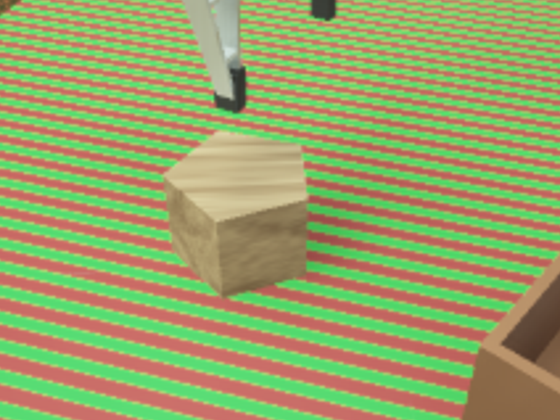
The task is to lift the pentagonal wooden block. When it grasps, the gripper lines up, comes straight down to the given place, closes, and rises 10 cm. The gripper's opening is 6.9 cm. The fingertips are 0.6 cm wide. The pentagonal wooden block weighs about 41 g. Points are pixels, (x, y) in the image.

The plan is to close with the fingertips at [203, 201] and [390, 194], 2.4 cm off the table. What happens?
A finger hits the pentagonal wooden block on the way in.
